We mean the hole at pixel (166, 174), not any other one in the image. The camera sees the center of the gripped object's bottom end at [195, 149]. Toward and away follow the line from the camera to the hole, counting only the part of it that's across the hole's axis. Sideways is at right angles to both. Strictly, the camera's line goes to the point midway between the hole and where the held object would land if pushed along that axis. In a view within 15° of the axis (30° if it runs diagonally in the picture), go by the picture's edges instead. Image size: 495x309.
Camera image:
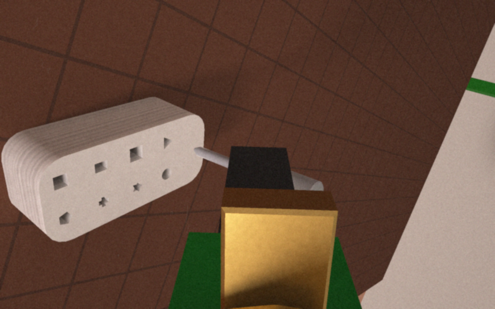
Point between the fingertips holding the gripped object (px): [257, 173]

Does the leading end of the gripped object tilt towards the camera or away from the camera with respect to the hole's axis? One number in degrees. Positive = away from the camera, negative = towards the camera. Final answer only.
3

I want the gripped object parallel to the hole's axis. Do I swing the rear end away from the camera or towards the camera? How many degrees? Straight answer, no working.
3° away
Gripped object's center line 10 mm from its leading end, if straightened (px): [210, 157]

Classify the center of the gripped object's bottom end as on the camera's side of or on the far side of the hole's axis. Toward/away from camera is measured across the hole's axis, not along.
Camera's side

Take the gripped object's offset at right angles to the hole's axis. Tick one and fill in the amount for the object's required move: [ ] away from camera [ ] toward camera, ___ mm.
Away from camera, 9.0 mm
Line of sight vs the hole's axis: 50°
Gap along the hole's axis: 15.8 mm
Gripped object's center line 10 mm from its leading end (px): [210, 155]
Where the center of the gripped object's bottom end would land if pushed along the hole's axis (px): [173, 138]
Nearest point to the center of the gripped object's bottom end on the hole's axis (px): [187, 186]

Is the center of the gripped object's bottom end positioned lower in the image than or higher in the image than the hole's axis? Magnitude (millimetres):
17.4 mm higher

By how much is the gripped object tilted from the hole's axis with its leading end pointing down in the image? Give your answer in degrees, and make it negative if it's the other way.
4

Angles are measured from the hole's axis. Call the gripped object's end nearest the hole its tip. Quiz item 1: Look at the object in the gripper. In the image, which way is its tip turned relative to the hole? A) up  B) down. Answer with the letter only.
B
